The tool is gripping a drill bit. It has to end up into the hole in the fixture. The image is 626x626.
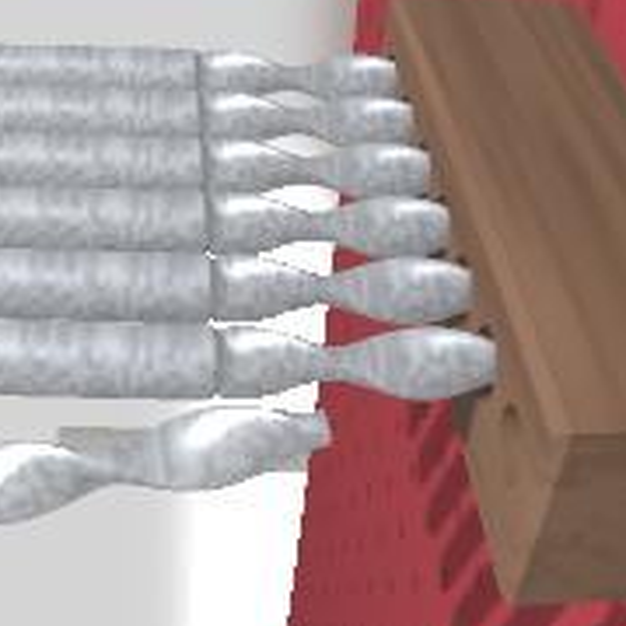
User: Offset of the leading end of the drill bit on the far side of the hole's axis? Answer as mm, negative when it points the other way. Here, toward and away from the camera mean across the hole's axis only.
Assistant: -4

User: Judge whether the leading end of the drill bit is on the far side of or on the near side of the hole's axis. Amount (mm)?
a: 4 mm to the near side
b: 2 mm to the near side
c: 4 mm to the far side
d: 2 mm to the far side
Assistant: a

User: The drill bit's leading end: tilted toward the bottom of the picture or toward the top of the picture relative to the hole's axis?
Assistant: up

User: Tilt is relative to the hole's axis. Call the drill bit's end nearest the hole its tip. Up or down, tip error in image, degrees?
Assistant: Up 11°

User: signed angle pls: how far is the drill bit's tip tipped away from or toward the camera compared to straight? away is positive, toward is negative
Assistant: -6°

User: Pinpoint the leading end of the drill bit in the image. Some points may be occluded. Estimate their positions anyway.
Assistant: x=326, y=427

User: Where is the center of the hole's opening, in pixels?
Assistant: x=509, y=445

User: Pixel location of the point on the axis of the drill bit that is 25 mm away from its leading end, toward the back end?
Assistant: x=67, y=472

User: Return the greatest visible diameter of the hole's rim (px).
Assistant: 84 px

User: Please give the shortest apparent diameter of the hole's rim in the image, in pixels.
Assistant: 25 px

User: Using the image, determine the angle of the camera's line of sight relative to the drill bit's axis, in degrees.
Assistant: 86 degrees

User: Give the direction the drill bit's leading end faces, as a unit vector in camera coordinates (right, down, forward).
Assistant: [0.98, -0.18, -0.03]

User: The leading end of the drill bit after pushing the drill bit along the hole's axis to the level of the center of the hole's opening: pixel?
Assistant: x=523, y=425

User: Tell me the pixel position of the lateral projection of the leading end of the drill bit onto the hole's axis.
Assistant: x=319, y=448

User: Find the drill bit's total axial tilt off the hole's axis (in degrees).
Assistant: 12 degrees
